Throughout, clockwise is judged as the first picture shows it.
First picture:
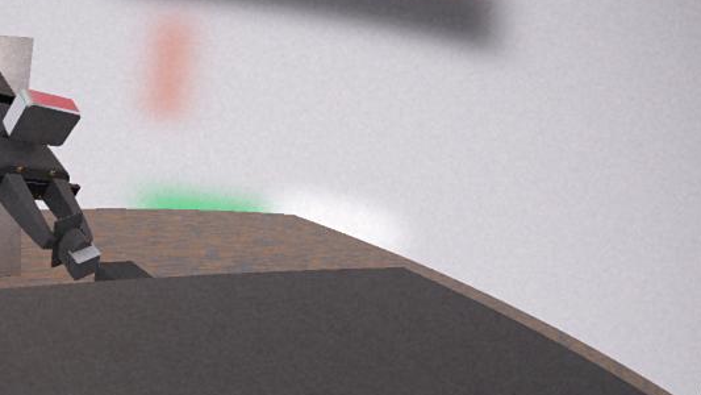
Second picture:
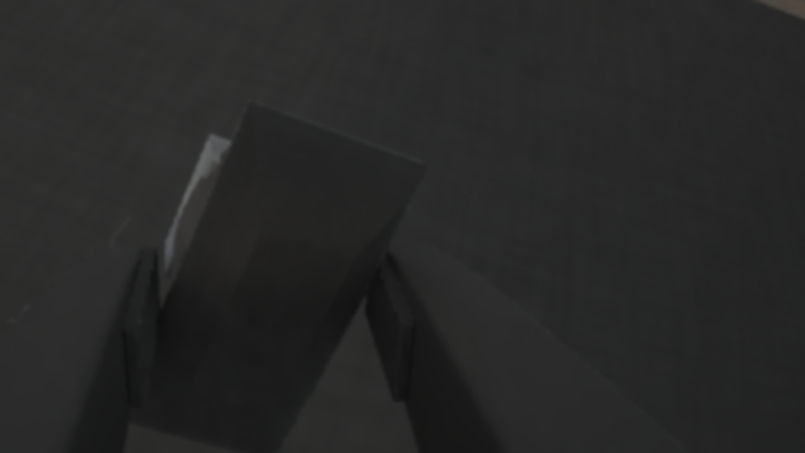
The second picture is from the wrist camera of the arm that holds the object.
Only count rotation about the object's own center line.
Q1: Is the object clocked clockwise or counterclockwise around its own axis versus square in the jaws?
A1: counterclockwise
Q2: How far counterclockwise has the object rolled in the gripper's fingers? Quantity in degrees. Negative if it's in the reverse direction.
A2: 22.5
